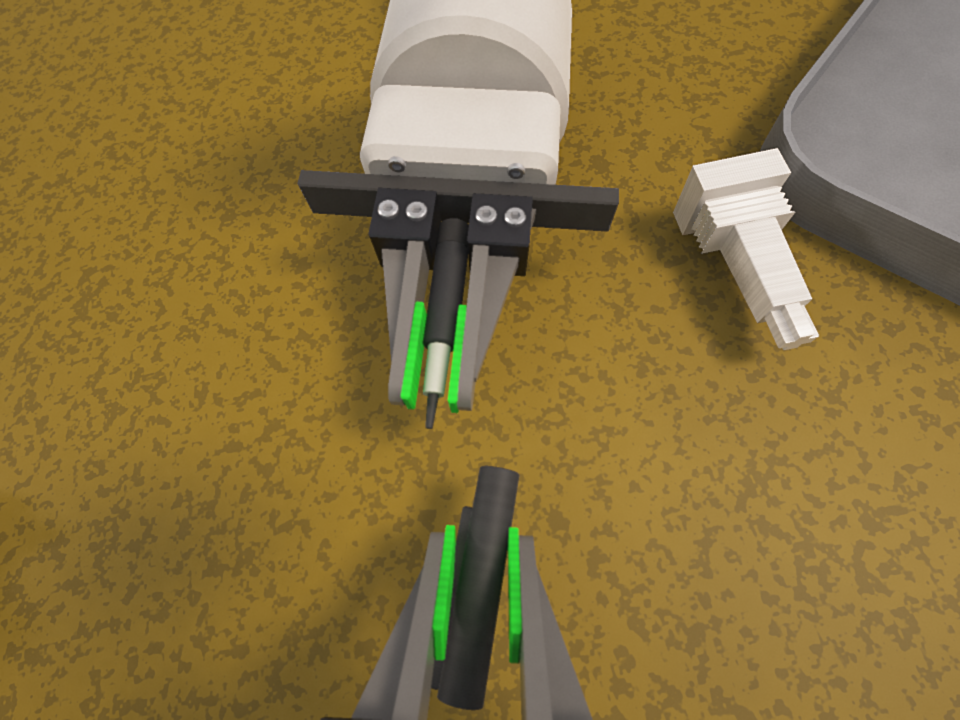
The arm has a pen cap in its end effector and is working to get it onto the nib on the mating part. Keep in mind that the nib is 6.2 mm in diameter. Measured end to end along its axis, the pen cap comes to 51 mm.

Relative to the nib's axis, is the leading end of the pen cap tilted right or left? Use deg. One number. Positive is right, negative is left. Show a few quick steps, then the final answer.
Leading end at (499, 470)
50 mm back along its center line: (461, 695)
If it were straight, that would be at (482, 699)
The difference has a component of 21.5 px left
At about 4.52 px/mm, that's 21.5 / 4.52 = 4.8 mm
Its back end leans asin(4.8 / 50) = 6° that way, so its leading end points right
=> +6
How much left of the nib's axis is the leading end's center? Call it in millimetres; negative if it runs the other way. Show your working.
Leading end at (499, 470), nib at (428, 428)
Gap along the axis ≈ 8.1 mm
Pushed straight on, it lands at (502, 439)
Its miss has a component of 73.9 px right
Scale that way ≈ 3.85 px/mm
Offset = 73.9 / 3.85 = 19.2 mm
=> -19.2
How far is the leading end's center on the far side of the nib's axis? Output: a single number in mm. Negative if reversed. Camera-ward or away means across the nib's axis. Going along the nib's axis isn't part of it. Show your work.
Leading end at (499, 470), nib at (428, 428)
Gap along the axis ≈ 8.1 mm
Pushed straight on, it lands at (502, 439)
Its miss has a component of 3.9 px farther from the camera
Scale that way ≈ 0.85 px/mm
Offset = 3.9 / 0.85 = 4.6 mm
=> +4.6
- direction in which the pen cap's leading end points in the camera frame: [0.19, -0.92, 0.36]
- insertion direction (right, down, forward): [0.09, -0.93, 0.37]
